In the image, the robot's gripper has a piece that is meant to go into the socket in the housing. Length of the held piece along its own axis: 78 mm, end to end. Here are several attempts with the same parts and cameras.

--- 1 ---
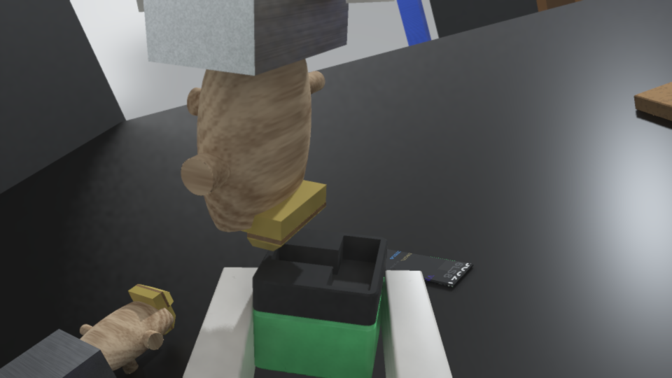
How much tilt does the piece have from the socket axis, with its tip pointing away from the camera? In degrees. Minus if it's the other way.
0
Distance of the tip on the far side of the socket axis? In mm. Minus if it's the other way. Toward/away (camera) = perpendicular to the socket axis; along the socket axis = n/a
+2.8
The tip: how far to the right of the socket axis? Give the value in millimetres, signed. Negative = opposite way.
-14.7
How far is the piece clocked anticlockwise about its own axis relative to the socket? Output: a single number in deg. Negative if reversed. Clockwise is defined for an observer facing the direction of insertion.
-13
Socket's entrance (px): (324, 256)
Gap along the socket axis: 5.1 mm

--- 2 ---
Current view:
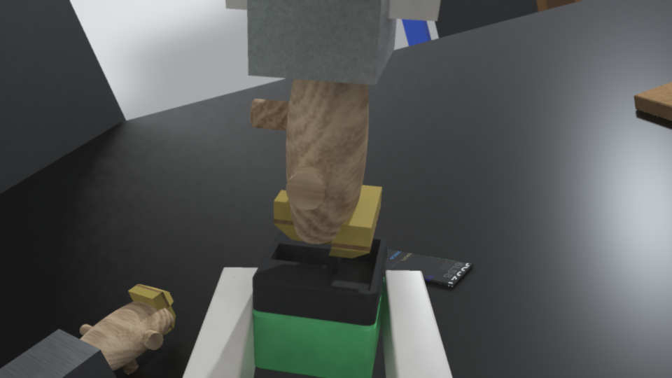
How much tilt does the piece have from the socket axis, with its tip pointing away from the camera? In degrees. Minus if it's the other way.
0
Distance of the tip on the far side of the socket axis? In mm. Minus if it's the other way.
0.0
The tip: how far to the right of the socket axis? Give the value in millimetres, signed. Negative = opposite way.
0.0
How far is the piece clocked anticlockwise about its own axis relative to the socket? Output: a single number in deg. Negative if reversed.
0
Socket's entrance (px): (324, 256)
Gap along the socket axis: 4.5 mm

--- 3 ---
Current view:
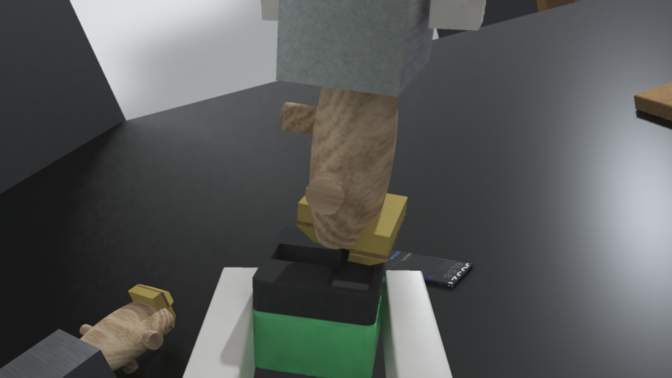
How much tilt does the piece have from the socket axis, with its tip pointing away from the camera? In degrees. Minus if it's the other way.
0
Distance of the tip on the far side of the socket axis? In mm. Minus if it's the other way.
+1.0
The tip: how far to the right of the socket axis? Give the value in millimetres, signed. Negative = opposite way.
+4.9
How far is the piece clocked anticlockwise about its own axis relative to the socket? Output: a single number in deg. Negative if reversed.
-6
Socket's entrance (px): (324, 256)
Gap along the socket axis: 2.9 mm

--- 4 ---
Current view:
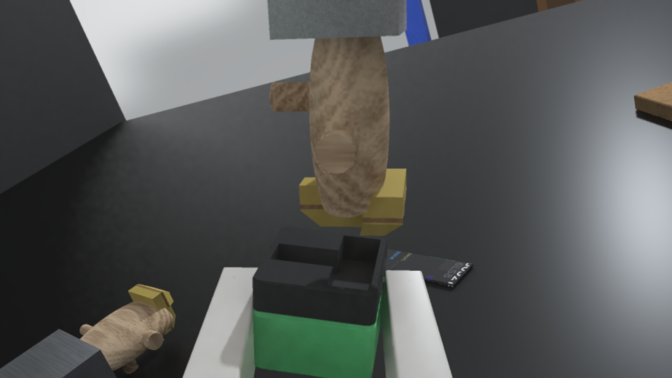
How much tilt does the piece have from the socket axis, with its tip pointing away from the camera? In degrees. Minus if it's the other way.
-6
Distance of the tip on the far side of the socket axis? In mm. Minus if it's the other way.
-1.9
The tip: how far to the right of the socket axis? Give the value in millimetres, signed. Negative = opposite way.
+6.2
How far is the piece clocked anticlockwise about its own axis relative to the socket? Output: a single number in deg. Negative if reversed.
+1
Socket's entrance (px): (324, 256)
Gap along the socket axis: 9.7 mm

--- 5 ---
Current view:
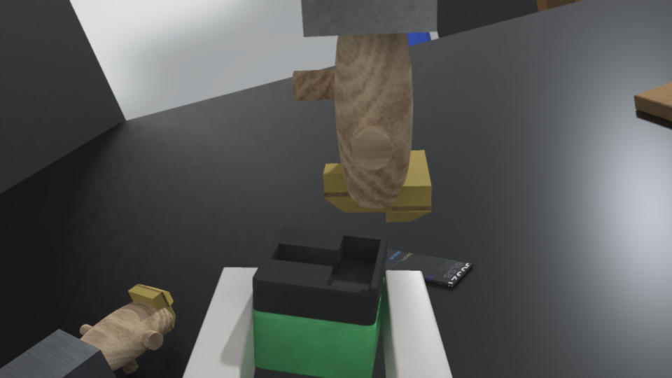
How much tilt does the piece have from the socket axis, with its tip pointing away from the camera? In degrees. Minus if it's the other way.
0
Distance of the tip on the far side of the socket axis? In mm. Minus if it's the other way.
+1.1
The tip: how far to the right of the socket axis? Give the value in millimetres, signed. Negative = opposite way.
+11.1
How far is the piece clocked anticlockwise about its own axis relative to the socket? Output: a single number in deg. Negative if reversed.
+5
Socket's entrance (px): (324, 256)
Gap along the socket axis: 12.4 mm

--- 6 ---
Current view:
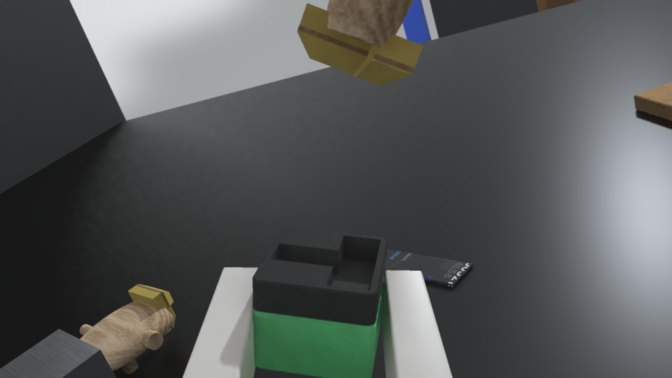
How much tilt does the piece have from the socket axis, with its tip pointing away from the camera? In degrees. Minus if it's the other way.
-9
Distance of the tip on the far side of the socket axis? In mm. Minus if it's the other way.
+0.7
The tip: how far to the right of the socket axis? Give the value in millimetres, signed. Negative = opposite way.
+2.3
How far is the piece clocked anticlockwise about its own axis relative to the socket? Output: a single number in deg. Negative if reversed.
+13
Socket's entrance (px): (324, 256)
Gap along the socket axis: 42.6 mm

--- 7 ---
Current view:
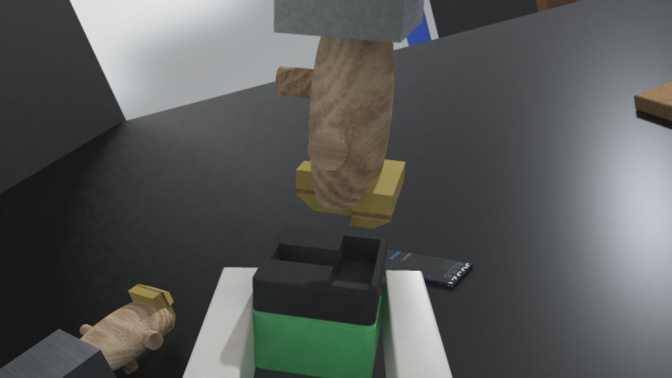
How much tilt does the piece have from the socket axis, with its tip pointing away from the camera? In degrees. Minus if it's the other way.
-1
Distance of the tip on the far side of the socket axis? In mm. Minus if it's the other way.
+1.7
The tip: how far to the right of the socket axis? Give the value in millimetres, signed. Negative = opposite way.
+4.5
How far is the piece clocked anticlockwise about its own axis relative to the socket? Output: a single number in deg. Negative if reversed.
-3
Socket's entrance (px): (324, 256)
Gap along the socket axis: 10.9 mm

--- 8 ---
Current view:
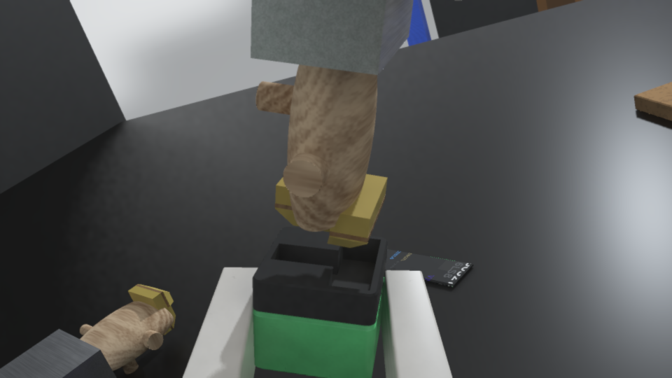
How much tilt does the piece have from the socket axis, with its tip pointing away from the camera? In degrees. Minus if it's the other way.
+2
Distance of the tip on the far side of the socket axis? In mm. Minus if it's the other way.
+0.2
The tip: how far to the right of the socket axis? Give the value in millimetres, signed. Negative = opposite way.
+0.1
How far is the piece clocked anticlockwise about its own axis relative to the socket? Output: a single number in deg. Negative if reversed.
-4
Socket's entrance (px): (324, 256)
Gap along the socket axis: 7.5 mm
